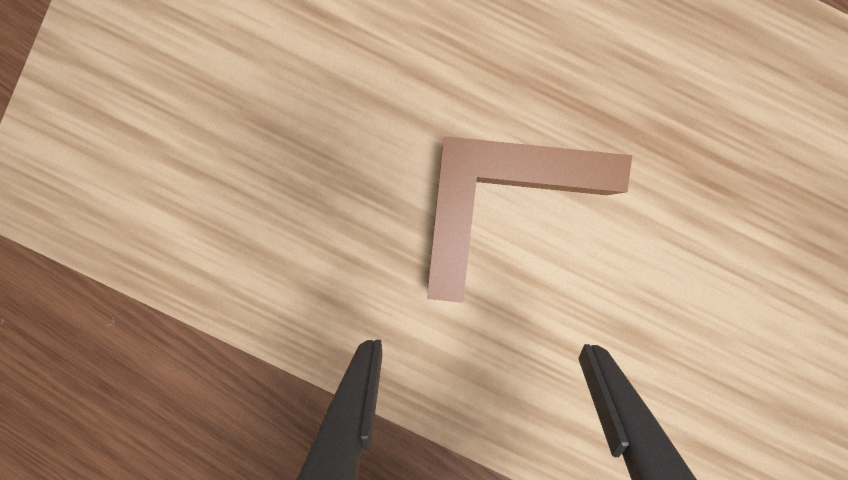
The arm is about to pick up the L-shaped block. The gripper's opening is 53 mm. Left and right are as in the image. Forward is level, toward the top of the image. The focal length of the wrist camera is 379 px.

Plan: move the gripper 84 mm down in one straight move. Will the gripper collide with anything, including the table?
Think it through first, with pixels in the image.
Path of the gripper's tip: (480, 348) to (457, 291)
Height above the table: 72 mm to -12 mm
After 70 mm, a finger hits the table at (518, 302).
Answer: Yes
